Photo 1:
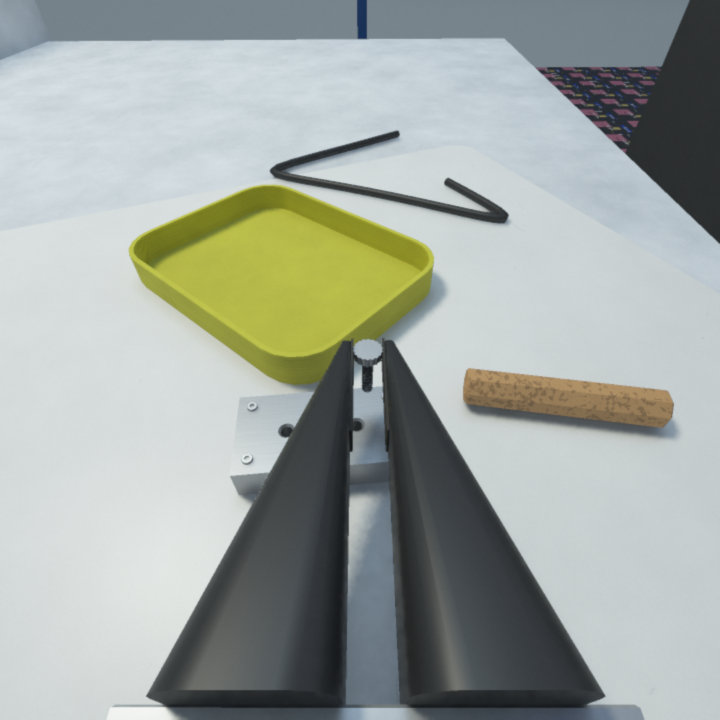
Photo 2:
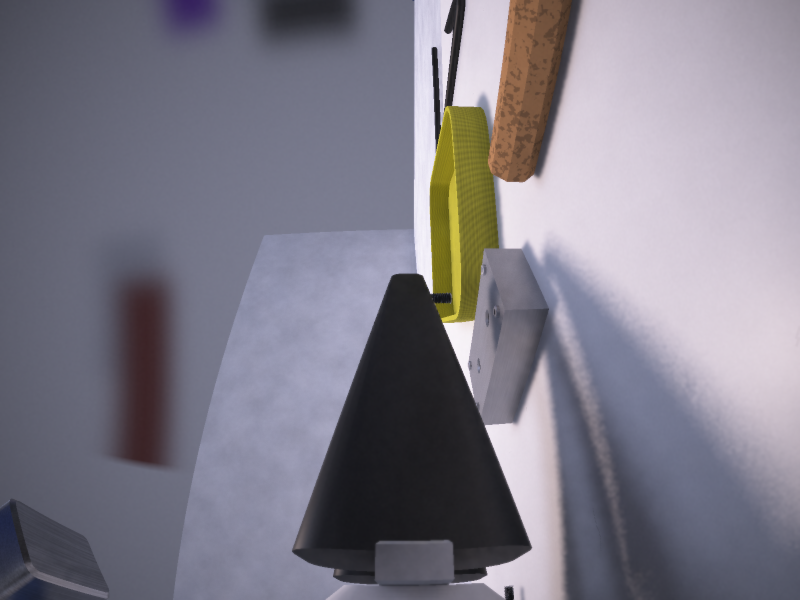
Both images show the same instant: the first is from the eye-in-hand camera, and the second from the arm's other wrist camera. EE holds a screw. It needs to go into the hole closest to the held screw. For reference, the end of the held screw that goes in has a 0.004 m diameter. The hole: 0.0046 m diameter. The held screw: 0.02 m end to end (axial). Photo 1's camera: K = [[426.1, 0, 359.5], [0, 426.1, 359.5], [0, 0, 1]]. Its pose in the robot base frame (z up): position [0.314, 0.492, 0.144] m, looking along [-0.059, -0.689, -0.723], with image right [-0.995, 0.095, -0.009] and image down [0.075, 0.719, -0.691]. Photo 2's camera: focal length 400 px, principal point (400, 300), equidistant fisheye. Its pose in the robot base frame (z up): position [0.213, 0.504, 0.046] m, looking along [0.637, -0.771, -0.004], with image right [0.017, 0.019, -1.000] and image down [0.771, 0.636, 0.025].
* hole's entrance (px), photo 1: (356, 424)
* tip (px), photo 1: (367, 388)
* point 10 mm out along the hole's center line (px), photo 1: (356, 408)
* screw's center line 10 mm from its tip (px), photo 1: (367, 369)
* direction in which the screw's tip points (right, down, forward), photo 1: [0.00, 0.69, 0.72]
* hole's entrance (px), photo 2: (487, 318)
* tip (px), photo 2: (450, 298)
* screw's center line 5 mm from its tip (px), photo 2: (436, 298)
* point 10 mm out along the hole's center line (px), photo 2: (459, 319)
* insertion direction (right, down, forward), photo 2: [1.00, -0.02, 0.00]
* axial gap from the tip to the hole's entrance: 12.7 mm
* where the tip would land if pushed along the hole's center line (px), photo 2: (485, 297)
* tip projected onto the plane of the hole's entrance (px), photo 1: (367, 410)

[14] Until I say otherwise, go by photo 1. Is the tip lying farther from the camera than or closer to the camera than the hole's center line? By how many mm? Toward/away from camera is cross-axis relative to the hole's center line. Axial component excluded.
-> 6.6 mm farther

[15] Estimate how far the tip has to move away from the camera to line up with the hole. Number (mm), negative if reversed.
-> -6.6

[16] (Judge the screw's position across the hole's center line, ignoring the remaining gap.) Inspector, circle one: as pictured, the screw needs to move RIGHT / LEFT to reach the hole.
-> Left

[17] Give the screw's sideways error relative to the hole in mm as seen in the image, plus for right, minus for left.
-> +4.0 mm

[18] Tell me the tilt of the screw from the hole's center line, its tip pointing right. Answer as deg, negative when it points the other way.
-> -1
